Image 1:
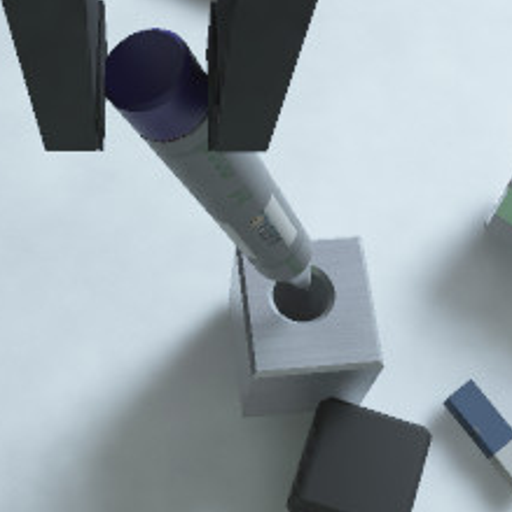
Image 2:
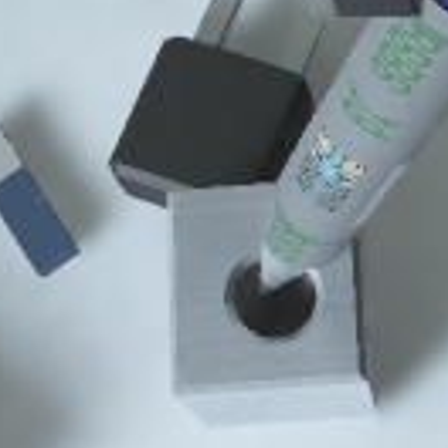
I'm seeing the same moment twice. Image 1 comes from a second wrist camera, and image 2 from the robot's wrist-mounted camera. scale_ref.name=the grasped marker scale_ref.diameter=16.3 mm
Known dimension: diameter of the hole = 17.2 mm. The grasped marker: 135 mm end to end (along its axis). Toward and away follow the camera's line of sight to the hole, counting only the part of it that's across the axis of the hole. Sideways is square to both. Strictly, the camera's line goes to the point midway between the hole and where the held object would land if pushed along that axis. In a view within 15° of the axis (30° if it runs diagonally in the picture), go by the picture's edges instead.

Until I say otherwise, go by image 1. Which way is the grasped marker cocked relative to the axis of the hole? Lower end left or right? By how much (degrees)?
right, 16°
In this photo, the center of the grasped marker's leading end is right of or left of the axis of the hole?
right
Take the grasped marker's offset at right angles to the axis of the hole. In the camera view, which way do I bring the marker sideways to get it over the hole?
To the left
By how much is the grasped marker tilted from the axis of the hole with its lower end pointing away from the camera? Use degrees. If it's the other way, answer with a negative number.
12
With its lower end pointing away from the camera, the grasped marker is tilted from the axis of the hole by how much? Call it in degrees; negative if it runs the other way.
12
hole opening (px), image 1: (301, 293)
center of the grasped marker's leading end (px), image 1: (308, 288)
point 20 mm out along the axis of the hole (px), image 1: (310, 265)
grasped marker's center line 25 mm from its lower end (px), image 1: (290, 262)
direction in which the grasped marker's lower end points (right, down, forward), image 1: [0.33, 0.18, 0.92]
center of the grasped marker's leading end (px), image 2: (263, 290)
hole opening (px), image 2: (273, 295)
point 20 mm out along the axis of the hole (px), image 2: (261, 270)
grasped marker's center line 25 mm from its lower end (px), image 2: (291, 246)
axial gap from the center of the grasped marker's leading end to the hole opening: 4 mm
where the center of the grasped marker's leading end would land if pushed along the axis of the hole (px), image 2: (265, 295)
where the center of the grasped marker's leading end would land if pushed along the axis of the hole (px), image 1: (307, 293)
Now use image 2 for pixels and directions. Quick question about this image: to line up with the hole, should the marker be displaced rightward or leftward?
It should be displaced rightward.
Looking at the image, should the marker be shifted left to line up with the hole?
No
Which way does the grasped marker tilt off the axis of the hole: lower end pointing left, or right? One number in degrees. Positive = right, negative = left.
-20
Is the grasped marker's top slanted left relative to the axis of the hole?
no
